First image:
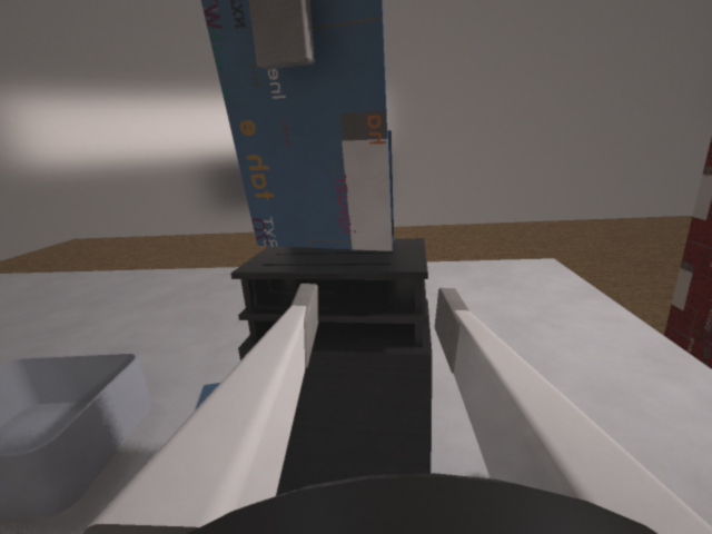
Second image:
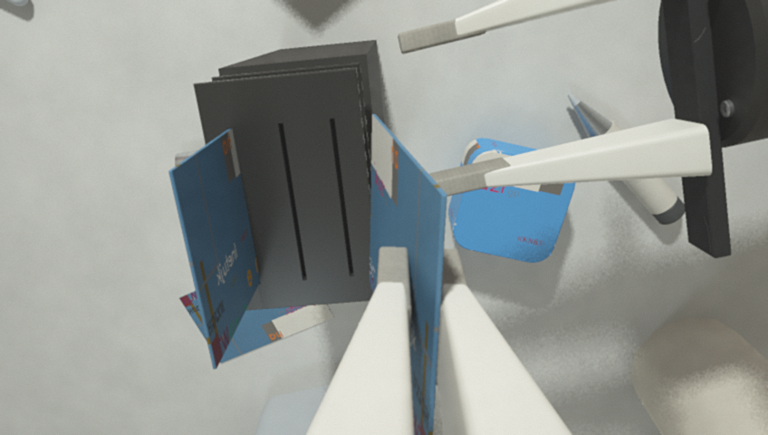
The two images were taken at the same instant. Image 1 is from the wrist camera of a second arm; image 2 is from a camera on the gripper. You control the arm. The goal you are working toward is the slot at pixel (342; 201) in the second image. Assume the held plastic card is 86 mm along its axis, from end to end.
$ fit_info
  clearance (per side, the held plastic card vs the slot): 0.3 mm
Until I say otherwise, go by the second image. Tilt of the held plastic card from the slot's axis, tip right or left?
left

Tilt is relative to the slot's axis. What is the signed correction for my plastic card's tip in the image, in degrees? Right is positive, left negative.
9.0°

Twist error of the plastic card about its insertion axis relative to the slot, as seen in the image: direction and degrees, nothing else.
clockwise 6.9°

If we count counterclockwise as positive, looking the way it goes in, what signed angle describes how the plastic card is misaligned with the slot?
-6.9°

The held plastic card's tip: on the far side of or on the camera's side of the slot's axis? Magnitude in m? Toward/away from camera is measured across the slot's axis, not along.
camera's side, 0.0052 m

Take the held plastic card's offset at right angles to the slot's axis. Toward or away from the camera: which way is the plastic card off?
Toward the camera

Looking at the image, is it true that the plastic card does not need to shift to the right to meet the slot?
Yes

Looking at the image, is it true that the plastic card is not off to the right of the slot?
No

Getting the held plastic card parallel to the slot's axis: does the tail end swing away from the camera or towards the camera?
away

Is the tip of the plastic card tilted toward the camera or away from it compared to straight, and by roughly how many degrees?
Away from the camera, 2.8°
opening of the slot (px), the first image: [324, 264]
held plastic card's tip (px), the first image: [321, 248]
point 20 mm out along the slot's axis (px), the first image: [320, 216]
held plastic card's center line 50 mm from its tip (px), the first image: [301, 103]
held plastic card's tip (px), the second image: [372, 201]
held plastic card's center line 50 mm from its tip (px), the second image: [399, 264]
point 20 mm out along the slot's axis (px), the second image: [336, 221]
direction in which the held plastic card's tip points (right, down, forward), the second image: [-0.15, -0.31, 0.94]
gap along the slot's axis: 0.0101 m
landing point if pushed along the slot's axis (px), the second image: [373, 192]
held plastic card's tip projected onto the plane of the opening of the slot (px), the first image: [323, 273]
